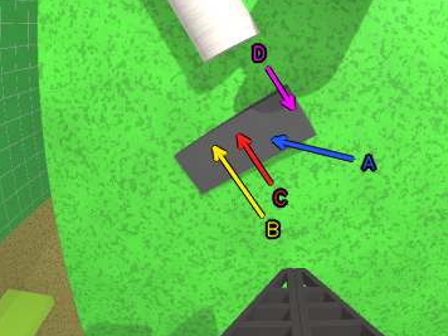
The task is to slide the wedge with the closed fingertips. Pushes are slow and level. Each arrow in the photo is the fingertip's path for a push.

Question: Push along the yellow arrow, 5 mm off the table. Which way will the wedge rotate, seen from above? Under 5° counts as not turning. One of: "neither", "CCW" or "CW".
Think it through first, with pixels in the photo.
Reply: The push goes from (262, 215) to (214, 148).
In the photo, it goes mostly up.
The center of mass is at (256, 133).
The push's line passes left of the center of mass.
Pushing up, left of the center of mass, turns it clockwise.
Answer: CW
